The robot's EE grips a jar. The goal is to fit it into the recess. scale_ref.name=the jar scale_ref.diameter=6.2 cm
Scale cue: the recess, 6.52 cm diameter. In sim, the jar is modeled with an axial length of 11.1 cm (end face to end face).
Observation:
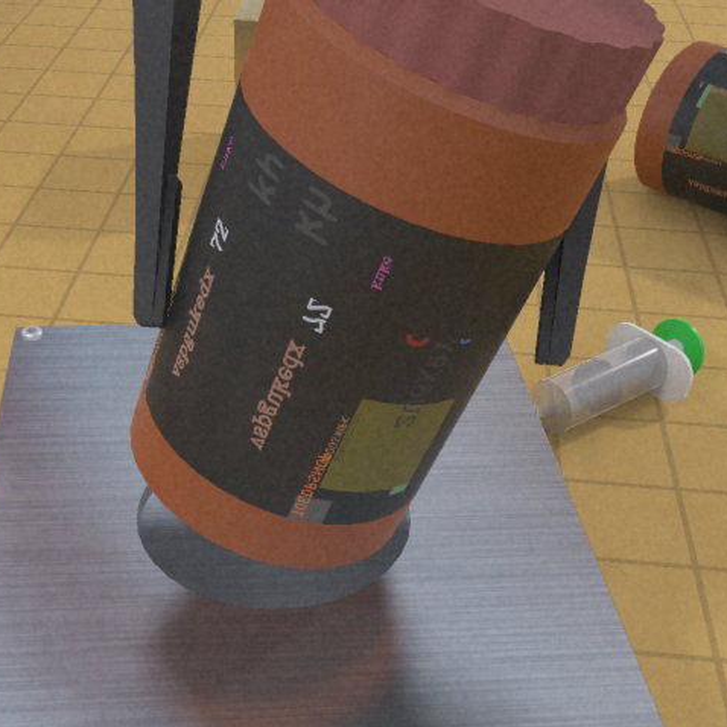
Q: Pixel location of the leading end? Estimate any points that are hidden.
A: [266, 468]
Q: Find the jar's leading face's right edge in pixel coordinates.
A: [389, 500]
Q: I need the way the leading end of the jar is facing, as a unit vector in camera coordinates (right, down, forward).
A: [-0.33, 0.67, 0.66]
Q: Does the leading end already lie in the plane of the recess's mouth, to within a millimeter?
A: No
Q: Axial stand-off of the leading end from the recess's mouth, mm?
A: 21.7 mm
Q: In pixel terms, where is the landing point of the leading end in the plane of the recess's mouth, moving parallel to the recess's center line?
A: [266, 542]
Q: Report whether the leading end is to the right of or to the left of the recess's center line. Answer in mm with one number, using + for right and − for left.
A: -1.7
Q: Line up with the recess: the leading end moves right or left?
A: Right
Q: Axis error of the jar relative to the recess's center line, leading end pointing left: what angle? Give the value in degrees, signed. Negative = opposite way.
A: +18
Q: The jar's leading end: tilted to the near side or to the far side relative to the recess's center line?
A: Far side
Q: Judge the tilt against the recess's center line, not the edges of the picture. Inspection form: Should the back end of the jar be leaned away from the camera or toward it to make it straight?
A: The back end should be leaned 3° away from the camera.
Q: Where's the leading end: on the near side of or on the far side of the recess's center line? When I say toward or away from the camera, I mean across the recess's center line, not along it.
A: Near side
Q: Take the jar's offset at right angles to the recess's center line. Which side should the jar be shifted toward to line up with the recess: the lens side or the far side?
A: the far side
